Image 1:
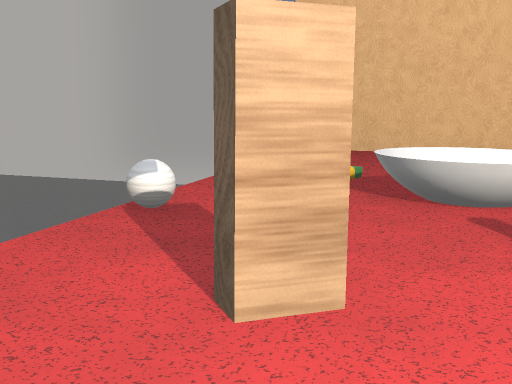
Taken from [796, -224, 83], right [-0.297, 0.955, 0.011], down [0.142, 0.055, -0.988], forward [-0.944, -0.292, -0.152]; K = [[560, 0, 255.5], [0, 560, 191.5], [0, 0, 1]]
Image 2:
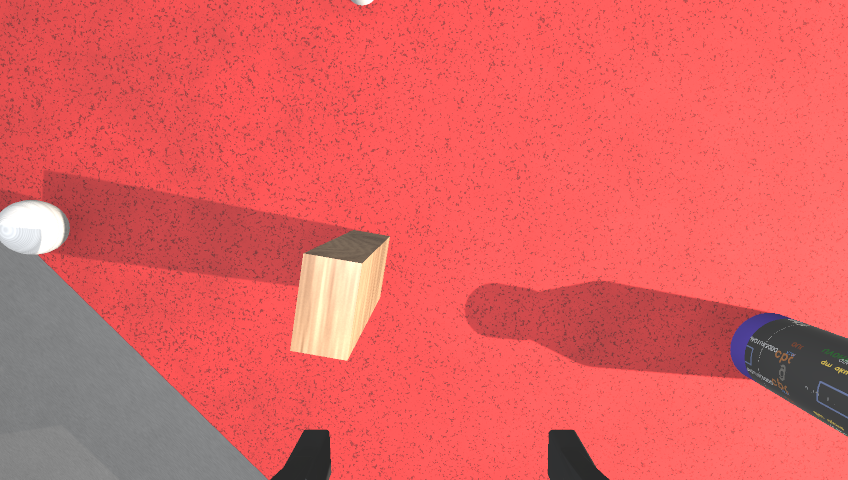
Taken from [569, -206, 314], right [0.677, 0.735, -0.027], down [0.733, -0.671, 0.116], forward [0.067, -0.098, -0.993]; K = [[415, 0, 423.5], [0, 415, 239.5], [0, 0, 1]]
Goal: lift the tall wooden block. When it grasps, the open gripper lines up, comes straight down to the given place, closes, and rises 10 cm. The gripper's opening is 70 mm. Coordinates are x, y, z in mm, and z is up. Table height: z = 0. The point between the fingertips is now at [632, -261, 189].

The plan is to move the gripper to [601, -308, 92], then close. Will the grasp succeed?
No.
